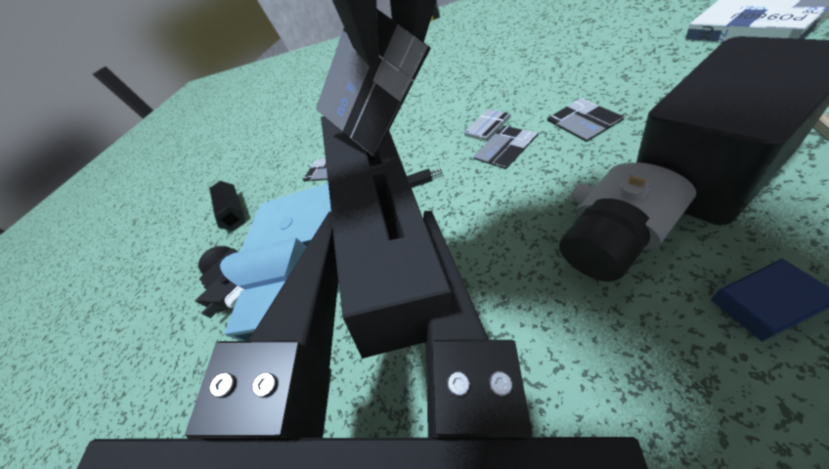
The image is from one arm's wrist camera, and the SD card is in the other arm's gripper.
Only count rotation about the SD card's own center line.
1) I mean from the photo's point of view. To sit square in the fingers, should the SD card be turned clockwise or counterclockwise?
Clockwise
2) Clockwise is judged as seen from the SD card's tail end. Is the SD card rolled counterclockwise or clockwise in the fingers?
Counterclockwise
